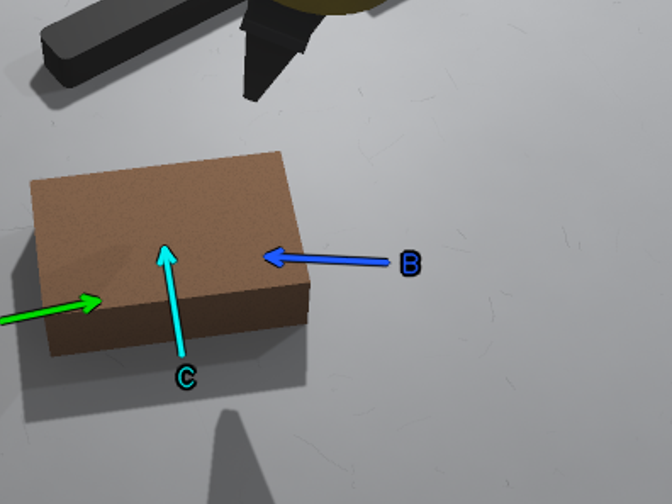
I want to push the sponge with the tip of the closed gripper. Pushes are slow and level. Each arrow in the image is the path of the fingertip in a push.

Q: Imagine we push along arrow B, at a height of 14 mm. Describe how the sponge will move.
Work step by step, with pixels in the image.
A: The push goes from (386, 262) to (267, 256).
In the image, it goes mostly left.
The center of mass is at (167, 252).
The push's line passes through the center of mass.
Pushing left, through the center of mass, slides it with almost no turn.
Answer: It slides along with almost no turn.
